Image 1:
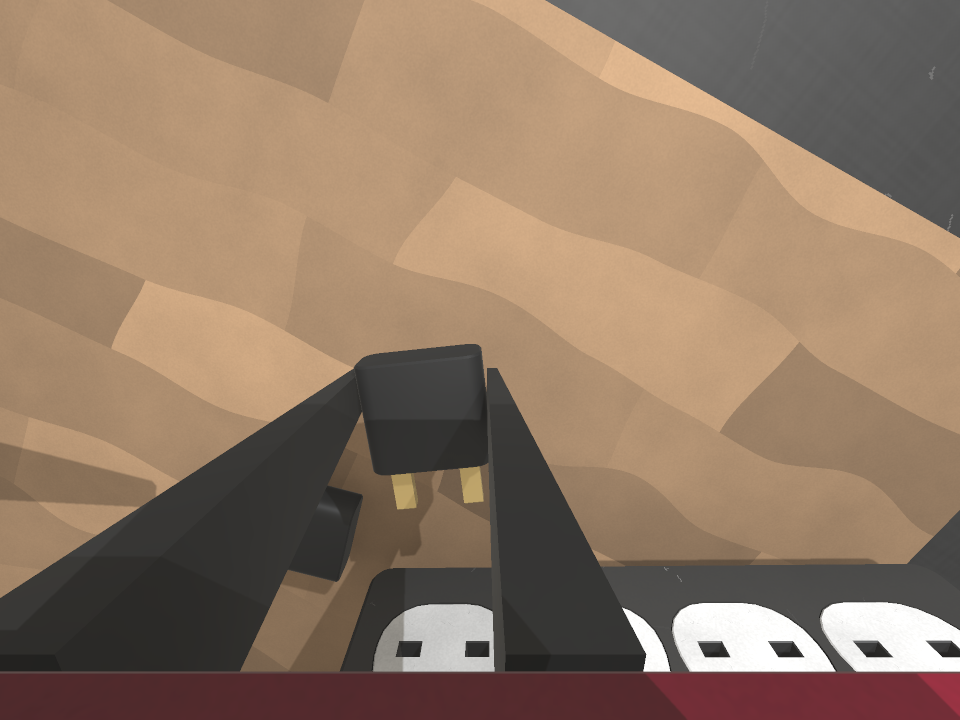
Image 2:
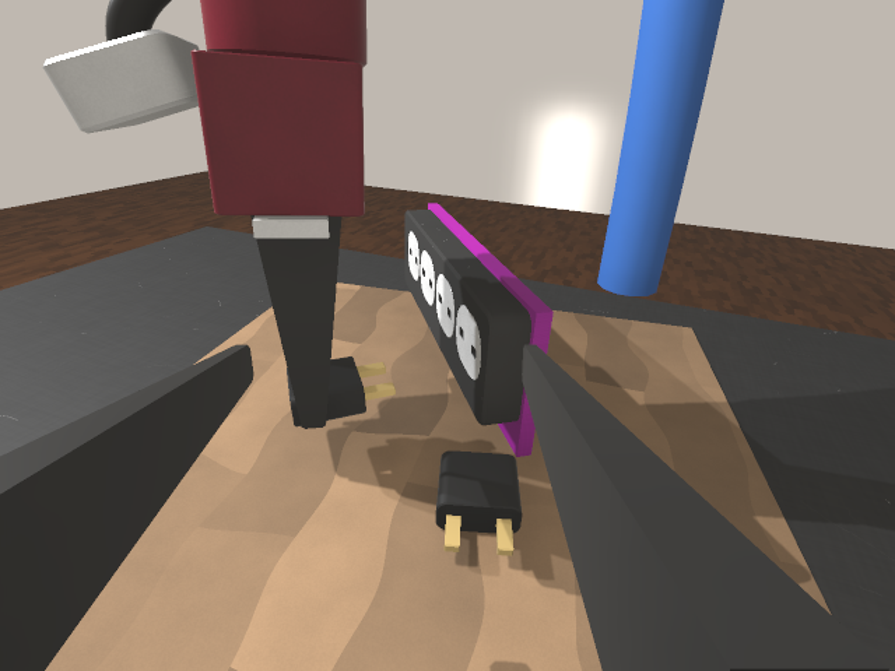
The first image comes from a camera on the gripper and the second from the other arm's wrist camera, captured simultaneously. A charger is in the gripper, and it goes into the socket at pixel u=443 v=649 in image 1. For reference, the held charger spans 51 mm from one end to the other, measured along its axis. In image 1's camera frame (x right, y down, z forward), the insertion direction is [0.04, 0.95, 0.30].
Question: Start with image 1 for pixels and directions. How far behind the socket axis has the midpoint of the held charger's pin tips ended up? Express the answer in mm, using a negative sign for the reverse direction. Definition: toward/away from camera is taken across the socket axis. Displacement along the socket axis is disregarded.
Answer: 17.0
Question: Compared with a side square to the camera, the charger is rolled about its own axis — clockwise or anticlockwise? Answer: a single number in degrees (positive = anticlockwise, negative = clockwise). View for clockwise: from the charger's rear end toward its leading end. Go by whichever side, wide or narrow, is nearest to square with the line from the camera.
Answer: -10
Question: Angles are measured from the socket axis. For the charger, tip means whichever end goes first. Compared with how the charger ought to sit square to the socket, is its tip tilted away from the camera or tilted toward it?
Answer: Toward it
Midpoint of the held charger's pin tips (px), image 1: (441, 503)
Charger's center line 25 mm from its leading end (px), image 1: (430, 433)
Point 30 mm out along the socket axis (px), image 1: (436, 573)
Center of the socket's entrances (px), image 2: (467, 341)
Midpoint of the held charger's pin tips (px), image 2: (389, 377)
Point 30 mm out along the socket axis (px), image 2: (412, 347)
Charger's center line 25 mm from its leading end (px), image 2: (342, 386)
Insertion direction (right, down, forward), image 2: [0.96, -0.09, 0.25]
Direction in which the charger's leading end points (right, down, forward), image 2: [0.94, -0.16, 0.29]
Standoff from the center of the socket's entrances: 42.4 mm
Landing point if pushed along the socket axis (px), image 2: (465, 369)
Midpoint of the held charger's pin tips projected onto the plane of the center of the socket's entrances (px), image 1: (448, 603)
